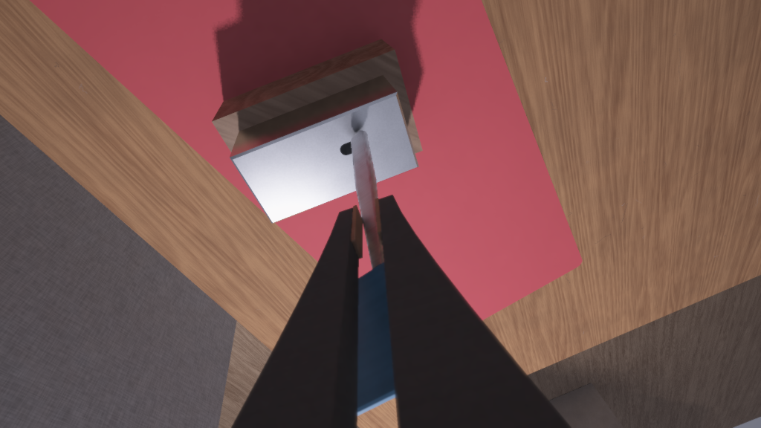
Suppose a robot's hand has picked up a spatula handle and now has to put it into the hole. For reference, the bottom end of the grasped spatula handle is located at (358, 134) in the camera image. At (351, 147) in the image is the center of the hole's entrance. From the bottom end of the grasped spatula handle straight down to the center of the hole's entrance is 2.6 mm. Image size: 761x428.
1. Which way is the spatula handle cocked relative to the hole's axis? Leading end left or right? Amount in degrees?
right, 5 degrees

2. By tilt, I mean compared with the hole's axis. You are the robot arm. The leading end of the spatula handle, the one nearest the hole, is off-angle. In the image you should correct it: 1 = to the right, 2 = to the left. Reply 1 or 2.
2

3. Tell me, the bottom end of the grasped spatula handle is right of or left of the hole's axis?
right

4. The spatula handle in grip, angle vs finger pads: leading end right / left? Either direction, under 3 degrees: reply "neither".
neither

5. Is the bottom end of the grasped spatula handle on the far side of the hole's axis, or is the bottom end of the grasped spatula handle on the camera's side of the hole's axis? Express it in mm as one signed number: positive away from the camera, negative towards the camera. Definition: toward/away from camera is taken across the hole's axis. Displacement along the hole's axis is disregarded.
-7
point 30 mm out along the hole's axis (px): (359, 172)

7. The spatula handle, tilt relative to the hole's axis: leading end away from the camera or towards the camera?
towards

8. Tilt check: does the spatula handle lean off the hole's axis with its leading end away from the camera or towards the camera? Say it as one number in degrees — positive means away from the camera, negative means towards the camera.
-2
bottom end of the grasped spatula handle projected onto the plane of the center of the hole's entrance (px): (357, 132)

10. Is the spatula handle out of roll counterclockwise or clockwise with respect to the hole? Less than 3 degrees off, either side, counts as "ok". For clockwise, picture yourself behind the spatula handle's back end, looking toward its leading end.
counterclockwise

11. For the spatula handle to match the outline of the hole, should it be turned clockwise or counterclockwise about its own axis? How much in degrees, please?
clockwise, 20 degrees
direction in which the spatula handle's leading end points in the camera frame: [-0.11, -0.60, 0.80]

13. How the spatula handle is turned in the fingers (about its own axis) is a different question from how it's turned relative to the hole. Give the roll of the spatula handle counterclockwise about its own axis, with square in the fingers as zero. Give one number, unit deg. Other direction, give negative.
+20
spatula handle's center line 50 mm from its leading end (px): (366, 184)
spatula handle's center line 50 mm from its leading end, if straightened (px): (375, 178)
